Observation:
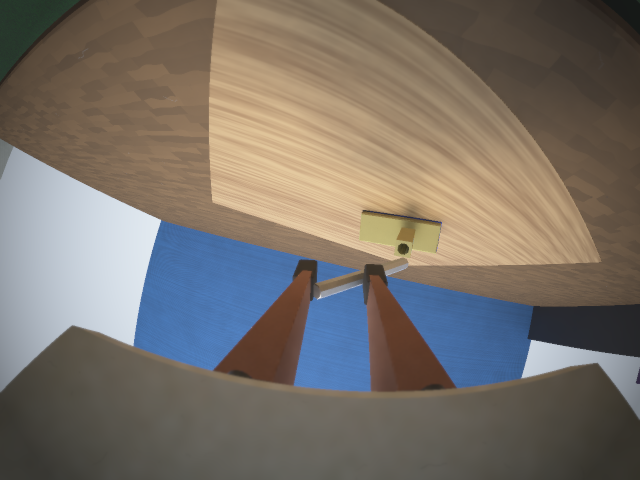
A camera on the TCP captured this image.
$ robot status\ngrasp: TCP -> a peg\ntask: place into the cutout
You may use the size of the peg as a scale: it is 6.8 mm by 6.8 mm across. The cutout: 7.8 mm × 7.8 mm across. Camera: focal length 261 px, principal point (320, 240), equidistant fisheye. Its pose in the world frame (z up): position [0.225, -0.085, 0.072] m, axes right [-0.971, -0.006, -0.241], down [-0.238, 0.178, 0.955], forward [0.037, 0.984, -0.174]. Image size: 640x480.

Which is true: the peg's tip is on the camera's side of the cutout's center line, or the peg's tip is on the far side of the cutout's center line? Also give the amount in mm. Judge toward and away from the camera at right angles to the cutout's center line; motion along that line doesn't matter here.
Far side, 2.4 mm

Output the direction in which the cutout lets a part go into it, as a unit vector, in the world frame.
[-0.29, 0.81, -0.51]

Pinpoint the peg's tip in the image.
(404, 263)

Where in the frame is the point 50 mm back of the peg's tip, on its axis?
(344, 282)

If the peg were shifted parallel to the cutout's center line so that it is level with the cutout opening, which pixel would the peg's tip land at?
(406, 253)

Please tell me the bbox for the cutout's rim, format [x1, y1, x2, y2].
[397, 243, 409, 254]

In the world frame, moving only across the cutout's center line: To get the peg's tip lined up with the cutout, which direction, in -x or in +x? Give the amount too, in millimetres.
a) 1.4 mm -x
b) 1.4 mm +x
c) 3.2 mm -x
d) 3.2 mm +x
d

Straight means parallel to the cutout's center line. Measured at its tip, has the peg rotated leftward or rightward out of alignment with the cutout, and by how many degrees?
Rightward, 29°

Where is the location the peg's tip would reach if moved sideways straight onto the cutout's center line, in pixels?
(400, 258)

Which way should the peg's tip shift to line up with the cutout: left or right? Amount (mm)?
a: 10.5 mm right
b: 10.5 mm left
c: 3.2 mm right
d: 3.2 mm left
d

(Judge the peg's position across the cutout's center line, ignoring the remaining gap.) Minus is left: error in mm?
3.2 mm

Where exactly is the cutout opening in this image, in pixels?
(403, 249)

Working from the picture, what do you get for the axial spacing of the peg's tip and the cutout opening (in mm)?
17.6 mm

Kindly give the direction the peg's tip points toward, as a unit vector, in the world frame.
[-0.71, 0.57, -0.41]

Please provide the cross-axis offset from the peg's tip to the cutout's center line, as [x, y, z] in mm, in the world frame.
[3.2, -0.4, -2.4]
